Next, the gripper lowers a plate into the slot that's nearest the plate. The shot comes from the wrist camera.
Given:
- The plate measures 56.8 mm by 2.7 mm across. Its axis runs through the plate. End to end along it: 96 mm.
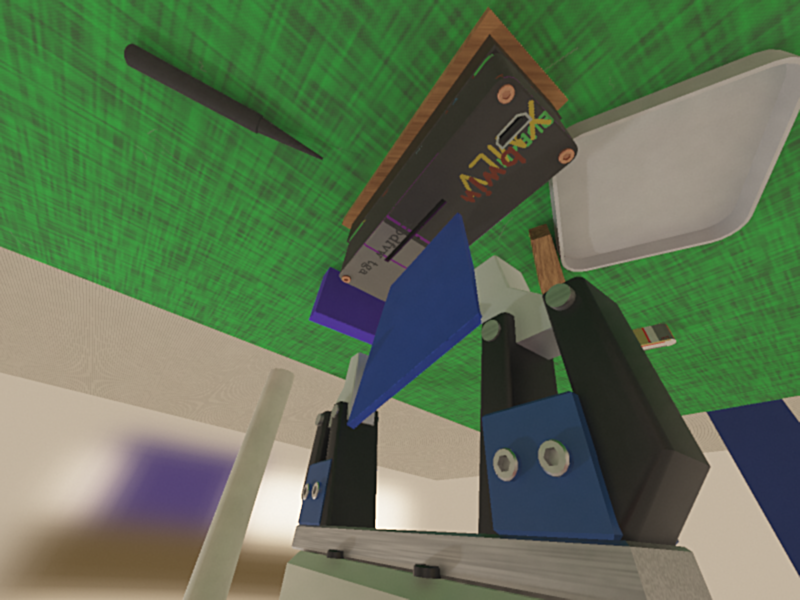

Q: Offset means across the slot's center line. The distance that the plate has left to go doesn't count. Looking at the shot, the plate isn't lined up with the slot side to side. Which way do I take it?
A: Left
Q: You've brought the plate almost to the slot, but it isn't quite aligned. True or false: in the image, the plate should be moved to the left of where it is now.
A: True
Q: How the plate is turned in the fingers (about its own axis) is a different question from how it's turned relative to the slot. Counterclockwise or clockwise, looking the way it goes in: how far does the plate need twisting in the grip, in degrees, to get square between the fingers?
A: clockwise, 2 degrees
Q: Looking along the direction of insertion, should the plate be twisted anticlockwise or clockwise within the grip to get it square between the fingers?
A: clockwise
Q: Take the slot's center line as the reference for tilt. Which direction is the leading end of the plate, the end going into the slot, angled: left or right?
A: right
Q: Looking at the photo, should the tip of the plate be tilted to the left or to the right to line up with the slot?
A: To the left.
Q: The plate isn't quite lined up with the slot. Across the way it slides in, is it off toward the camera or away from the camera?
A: toward
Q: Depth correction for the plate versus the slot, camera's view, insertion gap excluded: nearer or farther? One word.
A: farther
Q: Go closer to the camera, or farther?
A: Farther.
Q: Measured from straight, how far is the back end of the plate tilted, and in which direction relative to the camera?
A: 21°, toward the camera
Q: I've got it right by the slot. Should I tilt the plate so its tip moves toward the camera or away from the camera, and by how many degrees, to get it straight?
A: Tip toward the camera, 21°
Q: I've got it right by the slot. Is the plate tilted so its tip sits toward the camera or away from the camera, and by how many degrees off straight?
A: Tip away from the camera, 21°
